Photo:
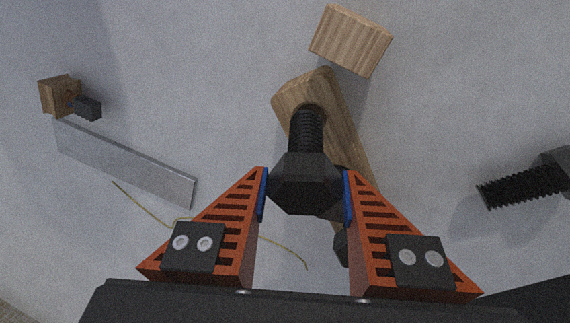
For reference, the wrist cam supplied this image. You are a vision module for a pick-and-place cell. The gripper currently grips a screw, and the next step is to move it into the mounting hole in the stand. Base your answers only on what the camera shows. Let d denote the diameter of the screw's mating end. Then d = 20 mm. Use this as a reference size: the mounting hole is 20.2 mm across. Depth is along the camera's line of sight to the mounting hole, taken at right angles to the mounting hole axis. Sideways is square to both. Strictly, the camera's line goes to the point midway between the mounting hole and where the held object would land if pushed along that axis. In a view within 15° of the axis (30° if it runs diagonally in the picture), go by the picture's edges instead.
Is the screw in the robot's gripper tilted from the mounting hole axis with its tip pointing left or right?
left

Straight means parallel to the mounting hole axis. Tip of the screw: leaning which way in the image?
Left

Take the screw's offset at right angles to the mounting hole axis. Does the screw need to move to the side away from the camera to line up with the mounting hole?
Yes

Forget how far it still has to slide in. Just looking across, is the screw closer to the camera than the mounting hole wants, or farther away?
closer

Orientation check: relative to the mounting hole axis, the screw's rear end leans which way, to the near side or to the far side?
far side

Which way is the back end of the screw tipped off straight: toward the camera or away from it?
The back end is tipped away from the camera.

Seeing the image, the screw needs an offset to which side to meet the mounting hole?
The right

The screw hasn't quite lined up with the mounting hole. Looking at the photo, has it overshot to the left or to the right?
It has overshot to the left.

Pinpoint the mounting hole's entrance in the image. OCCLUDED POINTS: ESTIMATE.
(310, 119)

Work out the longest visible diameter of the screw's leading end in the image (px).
30 px

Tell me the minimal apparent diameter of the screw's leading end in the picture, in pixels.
24 px

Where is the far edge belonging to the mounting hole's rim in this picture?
(304, 133)

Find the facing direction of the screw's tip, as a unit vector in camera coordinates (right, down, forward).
[0.07, -0.74, 0.67]

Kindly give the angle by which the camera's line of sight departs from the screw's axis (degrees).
39.0°

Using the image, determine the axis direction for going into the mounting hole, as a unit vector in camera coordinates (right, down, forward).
[0.24, -0.50, 0.83]

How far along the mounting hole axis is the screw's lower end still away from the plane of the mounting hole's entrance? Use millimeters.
8 mm

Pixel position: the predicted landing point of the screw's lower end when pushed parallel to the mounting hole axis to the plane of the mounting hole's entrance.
(308, 116)

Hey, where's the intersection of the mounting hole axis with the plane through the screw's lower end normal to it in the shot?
(307, 124)

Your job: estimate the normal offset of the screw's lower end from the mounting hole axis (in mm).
2 mm
